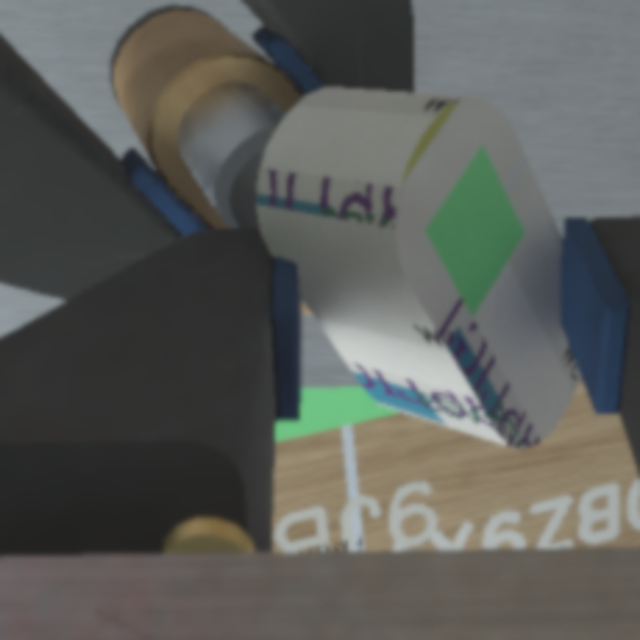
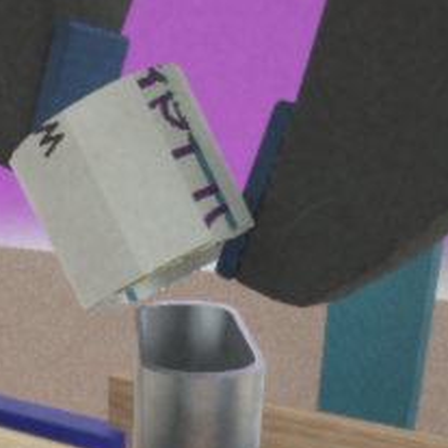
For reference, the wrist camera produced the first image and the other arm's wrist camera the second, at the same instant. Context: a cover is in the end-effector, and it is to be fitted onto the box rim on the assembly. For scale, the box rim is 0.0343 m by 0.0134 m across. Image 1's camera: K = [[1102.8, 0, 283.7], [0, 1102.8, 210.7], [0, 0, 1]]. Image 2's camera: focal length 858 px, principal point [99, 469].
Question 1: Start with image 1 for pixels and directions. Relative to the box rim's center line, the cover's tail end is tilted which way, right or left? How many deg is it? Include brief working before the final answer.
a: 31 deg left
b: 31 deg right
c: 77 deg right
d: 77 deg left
Leading end at [368, 256]
10 mm back along its center line: [446, 272]
If it were straight, that would be at [402, 292]
The difference has a component of 49.5 px right
At about 9.67 px/mm, that's 49.5 / 9.67 = 5.1 mm
Its tail end leans asin(5.1 / 10) = 31° that way, so its leading end points left
Answer: b
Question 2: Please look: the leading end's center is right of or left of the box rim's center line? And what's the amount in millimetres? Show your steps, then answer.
Leading end at [368, 256], box rim at [337, 252]
Gap along the axis ≈ 7.3 mm
Pushed straight on, it lands at [347, 233]
Its miss has a component of 9.7 px right
Scale that way ≈ 8.64 px/mm
Offset = 9.7 / 8.64 = 1.1 mm
Answer: right, 1.1 mm
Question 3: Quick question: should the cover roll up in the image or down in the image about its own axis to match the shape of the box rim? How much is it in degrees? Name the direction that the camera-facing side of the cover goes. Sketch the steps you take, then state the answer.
Across its leading end, its midline runs from [320, 327] to [414, 190]
Matched to the box rim, that would run from [324, 332] to [410, 185]
So it's rolled about 6° up in the image
Answer: down, 6 deg
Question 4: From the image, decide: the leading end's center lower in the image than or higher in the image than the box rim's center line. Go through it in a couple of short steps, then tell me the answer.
Leading end at [368, 256], box rim at [337, 252]
Gap along the axis ≈ 7.3 mm
Pushed straight on, it lands at [347, 233]
Its miss has a component of 17.9 px up in the image
Scale that way ≈ 8.47 px/mm
Offset = 17.9 / 8.47 = 2.1 mm
Answer: higher
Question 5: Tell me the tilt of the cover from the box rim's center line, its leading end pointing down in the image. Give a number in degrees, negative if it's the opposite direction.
6
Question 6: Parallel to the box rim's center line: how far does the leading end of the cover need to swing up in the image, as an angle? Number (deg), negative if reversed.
6
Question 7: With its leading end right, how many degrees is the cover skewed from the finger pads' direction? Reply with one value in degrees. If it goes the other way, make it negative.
-47
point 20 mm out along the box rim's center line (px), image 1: [400, 325]
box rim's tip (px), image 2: [193, 333]
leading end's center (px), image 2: [177, 273]
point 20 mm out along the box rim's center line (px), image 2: [200, 156]
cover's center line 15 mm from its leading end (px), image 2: [117, 153]
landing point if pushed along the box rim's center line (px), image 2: [175, 335]
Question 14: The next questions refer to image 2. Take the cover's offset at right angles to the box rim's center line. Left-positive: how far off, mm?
2.1 mm
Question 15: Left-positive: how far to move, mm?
-2.1 mm
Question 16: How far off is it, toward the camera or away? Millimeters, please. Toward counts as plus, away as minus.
+1.1 mm
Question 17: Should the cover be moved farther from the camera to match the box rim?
Yes
